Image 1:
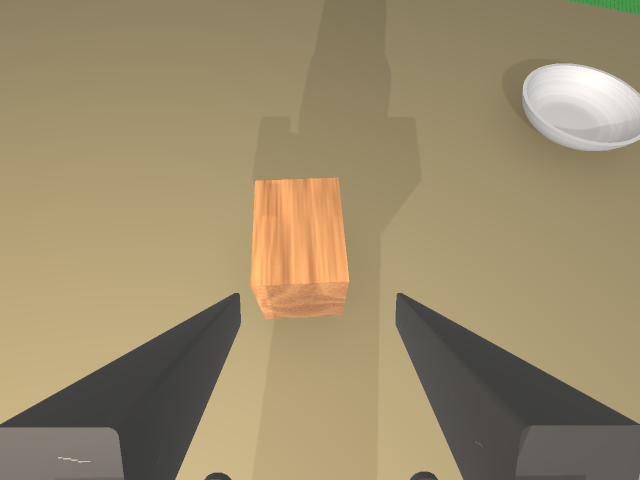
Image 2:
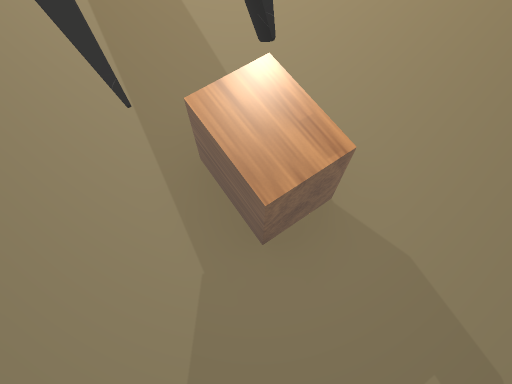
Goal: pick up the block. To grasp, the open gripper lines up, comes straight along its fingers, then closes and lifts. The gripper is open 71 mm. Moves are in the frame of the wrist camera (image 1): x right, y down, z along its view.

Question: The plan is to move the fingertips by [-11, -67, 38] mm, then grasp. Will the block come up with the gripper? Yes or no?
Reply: Yes

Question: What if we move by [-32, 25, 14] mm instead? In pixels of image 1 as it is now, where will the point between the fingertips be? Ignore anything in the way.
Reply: [253, 352]
